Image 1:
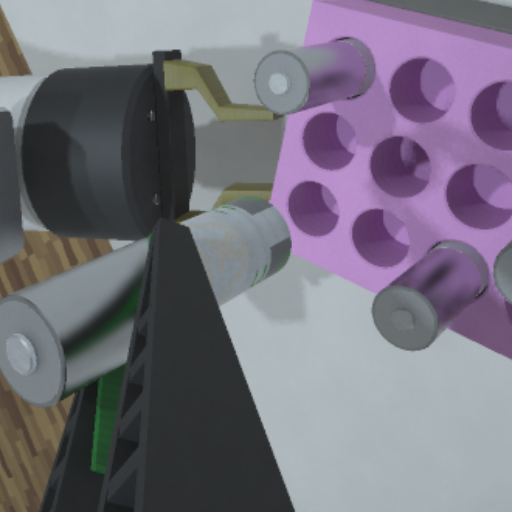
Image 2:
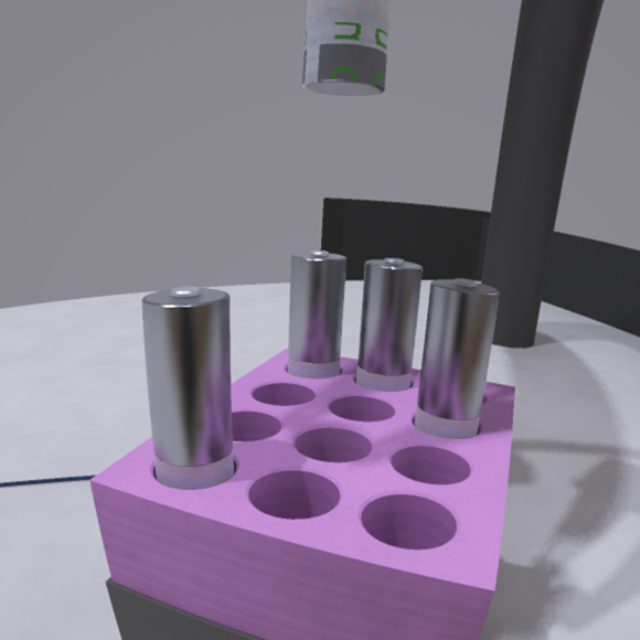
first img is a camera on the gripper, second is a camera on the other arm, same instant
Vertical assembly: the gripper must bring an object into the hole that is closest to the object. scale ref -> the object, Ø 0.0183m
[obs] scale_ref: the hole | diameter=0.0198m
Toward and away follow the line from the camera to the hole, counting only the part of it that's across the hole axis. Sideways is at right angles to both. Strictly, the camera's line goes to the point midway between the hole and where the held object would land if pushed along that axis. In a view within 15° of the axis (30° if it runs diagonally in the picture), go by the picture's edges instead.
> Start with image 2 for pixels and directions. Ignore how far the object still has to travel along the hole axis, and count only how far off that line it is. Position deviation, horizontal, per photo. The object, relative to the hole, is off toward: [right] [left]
Left

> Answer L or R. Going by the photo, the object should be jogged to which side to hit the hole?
R

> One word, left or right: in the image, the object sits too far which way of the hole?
left

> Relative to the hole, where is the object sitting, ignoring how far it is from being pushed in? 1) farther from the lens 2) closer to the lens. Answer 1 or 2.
1

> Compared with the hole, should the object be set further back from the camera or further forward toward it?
Further forward
